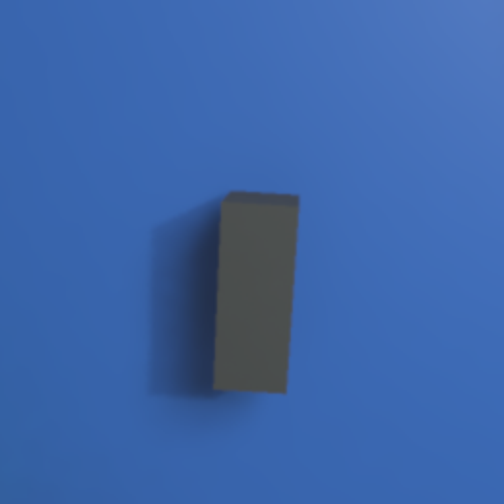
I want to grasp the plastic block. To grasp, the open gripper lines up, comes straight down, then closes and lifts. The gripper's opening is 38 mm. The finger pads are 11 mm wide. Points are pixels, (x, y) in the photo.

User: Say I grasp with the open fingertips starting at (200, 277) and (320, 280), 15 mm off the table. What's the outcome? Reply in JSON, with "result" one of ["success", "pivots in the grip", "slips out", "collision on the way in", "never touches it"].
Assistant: {"result": "success"}
